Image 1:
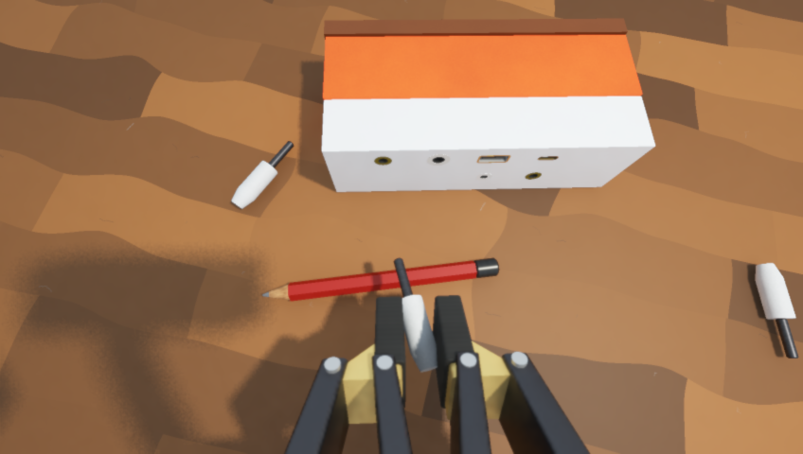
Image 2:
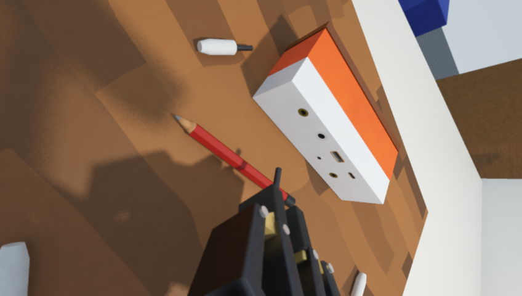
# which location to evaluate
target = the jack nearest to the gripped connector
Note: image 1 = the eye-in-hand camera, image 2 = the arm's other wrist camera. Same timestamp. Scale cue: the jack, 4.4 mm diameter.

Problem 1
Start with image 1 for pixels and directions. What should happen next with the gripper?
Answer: Swing the gripped connector's tail end 12.8° to the left and 12.4° away from the viewer, pivoting on its tip. Move the gripped connector 5.4 mm to the left and 1.3 mm toward the viewer. Then slide it straight in.
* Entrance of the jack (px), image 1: (383, 160)
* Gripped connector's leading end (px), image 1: (397, 259)
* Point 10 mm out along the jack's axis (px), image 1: (383, 181)
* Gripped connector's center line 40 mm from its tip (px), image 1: (425, 357)
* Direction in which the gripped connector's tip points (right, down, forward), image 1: [-0.25, -0.84, 0.49]
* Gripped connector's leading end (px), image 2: (278, 168)
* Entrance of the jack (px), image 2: (303, 112)
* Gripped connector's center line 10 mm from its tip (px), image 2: (276, 182)
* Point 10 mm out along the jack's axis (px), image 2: (297, 122)
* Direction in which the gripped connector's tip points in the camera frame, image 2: [0.18, -0.85, 0.49]
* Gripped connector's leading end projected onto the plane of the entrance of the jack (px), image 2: (305, 118)
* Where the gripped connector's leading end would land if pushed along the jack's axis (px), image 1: (395, 162)
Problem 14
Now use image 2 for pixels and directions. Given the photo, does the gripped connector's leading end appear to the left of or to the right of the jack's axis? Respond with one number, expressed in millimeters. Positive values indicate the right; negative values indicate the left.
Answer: 3.7
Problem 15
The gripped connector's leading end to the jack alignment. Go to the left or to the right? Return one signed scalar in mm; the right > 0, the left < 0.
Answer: -3.7
